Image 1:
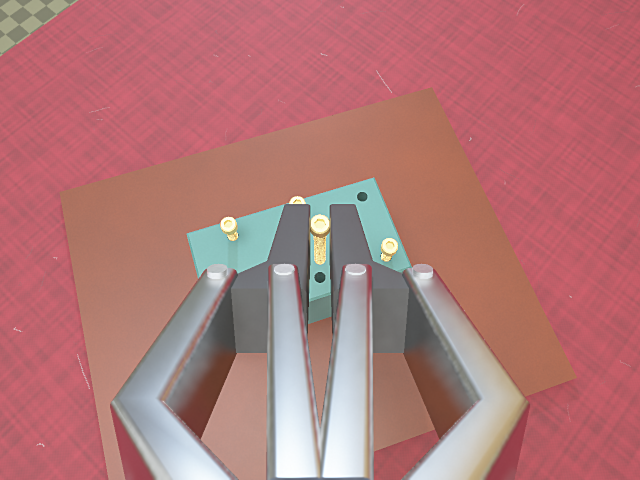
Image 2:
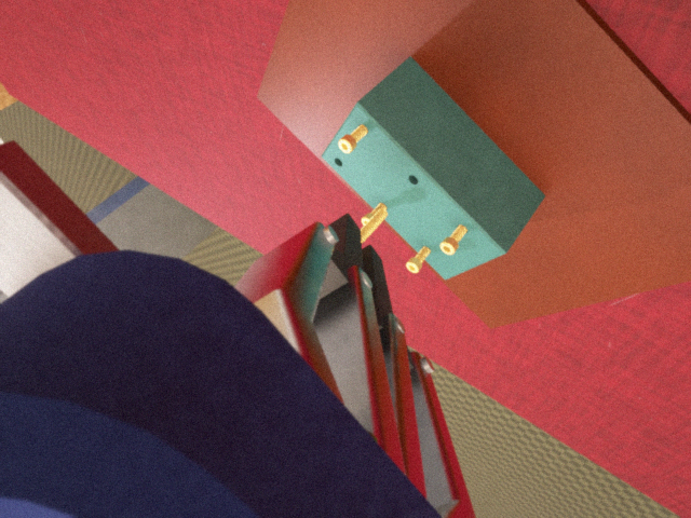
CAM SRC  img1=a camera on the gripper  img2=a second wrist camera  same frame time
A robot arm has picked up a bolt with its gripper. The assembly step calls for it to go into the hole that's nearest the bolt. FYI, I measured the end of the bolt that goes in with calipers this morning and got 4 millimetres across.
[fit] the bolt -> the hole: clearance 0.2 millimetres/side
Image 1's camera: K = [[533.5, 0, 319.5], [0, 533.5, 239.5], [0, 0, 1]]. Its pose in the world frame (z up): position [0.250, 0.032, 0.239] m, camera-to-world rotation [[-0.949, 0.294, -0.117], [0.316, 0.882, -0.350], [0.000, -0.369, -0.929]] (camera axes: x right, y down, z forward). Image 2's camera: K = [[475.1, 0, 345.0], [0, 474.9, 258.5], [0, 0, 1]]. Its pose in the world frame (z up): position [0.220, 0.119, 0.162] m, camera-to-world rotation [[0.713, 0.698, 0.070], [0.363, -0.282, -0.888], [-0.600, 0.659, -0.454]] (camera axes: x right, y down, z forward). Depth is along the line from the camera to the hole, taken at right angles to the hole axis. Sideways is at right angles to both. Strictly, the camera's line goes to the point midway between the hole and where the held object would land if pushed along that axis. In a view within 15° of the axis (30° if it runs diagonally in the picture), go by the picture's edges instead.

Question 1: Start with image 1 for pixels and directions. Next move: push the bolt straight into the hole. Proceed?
Yes. It's lined up and straight, so push it straight in.
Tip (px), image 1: [319, 259]
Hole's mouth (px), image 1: [320, 277]
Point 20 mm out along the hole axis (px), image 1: [320, 260]
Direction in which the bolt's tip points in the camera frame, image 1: [0.00, 0.37, 0.93]
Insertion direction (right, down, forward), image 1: [0.00, 0.37, 0.93]
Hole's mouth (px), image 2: [413, 179]
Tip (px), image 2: [383, 212]
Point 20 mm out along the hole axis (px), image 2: [384, 211]
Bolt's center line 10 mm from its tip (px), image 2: [368, 229]
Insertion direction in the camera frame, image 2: [0.60, -0.66, 0.45]
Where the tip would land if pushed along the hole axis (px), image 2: [413, 180]
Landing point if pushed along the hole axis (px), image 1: [319, 277]
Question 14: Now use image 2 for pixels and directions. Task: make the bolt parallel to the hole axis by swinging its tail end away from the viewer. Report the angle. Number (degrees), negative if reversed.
0
